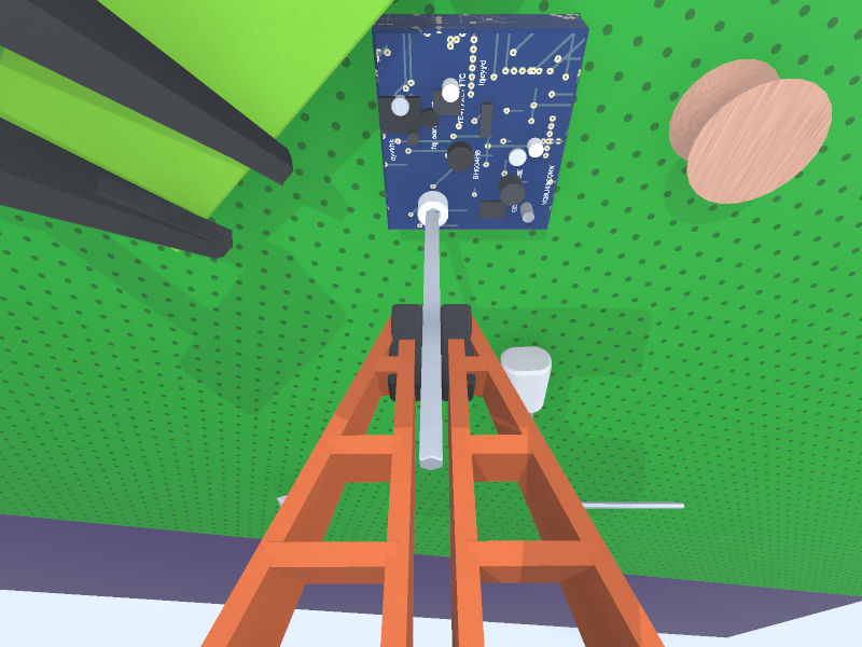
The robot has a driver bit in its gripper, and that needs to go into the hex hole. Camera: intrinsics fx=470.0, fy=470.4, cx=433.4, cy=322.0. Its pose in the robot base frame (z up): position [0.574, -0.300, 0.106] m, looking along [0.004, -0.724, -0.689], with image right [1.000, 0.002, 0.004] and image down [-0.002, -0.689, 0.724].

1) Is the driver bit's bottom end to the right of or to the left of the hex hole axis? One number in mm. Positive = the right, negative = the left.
-0.3

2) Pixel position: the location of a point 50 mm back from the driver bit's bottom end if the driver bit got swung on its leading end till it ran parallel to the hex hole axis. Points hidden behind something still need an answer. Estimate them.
(432, 350)

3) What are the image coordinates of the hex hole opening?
(433, 215)

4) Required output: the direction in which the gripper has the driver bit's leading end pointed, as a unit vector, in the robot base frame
[0.00, -0.08, -1.00]

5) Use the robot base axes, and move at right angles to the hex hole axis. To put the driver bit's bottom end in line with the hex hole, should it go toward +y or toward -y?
-y

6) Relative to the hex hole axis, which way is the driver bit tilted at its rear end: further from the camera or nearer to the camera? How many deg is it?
Nearer, 5°

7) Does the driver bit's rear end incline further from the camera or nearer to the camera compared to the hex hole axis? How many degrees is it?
Nearer, 5°

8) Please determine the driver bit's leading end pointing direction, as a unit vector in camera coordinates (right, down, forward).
[0.00, -0.66, 0.75]

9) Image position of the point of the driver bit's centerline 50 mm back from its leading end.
(431, 337)

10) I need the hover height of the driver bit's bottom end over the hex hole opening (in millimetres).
6.1 mm

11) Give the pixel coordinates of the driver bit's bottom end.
(432, 218)

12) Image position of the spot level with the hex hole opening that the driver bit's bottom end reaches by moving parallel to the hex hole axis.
(432, 206)

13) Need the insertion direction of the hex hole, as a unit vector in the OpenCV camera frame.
[0.00, -0.72, 0.69]

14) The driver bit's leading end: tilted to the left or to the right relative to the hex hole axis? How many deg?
0°

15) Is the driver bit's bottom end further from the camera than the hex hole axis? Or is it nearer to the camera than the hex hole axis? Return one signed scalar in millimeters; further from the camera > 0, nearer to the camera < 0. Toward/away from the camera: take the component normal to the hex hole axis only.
-3.3

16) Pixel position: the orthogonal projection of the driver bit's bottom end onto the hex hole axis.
(433, 227)

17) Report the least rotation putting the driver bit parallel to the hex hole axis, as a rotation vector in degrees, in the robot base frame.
[5, 0, 0]
